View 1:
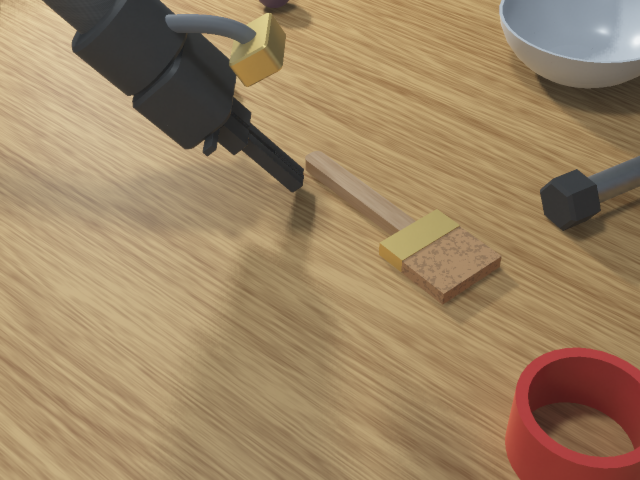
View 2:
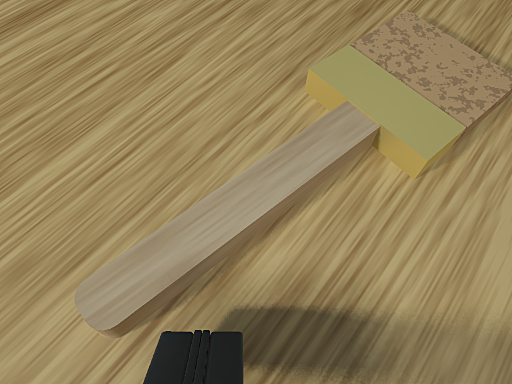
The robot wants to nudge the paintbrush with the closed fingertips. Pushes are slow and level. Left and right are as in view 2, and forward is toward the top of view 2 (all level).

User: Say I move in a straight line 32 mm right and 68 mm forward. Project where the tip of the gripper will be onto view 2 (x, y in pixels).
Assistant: (298, 162)

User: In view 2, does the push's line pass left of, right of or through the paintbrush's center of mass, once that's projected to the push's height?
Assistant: Left of it

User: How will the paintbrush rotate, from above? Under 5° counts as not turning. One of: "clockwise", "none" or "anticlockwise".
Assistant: clockwise

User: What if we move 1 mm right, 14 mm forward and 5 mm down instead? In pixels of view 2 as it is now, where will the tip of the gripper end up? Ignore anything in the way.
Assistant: (211, 307)
